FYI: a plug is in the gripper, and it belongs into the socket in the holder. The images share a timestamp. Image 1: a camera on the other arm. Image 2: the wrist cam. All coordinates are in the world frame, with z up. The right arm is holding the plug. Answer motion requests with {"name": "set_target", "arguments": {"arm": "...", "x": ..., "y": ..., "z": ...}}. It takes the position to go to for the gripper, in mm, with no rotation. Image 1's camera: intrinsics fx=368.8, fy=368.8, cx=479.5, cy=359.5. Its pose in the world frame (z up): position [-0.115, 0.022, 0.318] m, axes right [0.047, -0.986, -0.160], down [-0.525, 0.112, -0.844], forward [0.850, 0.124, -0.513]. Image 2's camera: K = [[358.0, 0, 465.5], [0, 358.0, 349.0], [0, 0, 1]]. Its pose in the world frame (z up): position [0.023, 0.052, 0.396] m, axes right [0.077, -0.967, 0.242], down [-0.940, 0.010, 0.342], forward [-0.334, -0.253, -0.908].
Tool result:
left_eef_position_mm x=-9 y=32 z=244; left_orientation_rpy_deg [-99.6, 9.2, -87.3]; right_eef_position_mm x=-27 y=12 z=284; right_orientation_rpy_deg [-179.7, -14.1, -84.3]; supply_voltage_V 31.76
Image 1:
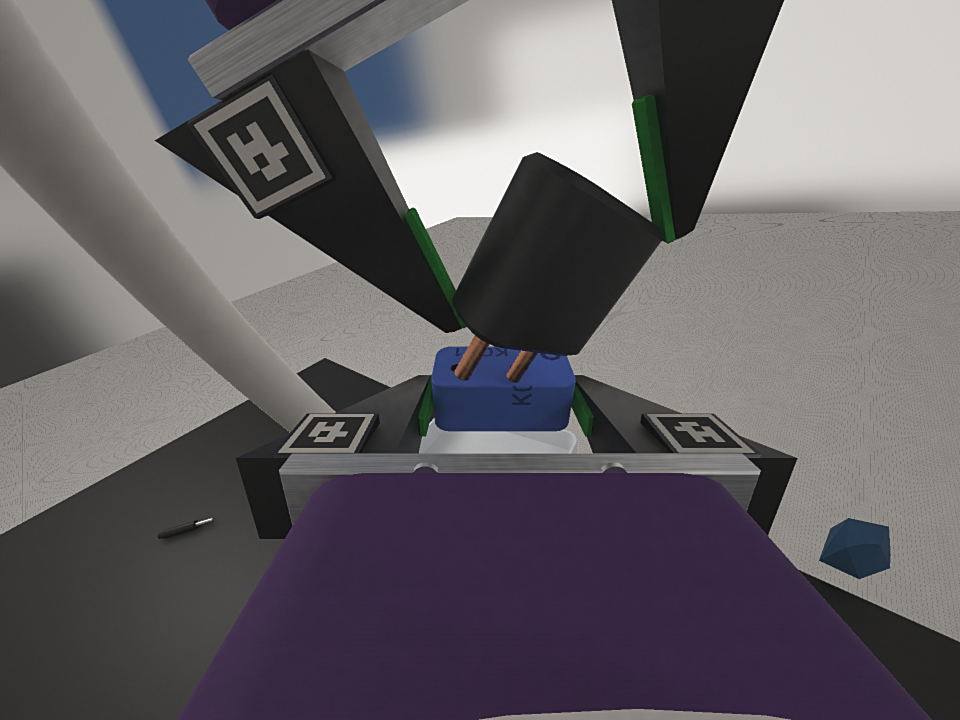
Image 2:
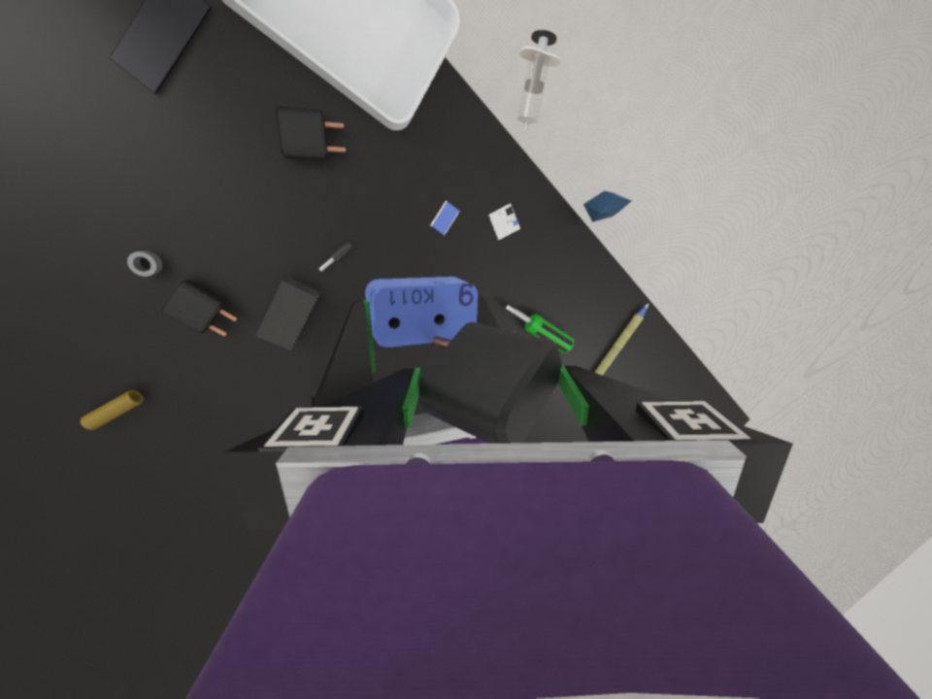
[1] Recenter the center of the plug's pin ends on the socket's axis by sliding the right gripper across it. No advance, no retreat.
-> {"name": "set_target", "arguments": {"arm": "right", "x": -14, "y": 12, "z": 284}}

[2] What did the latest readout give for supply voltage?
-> 31.76 V
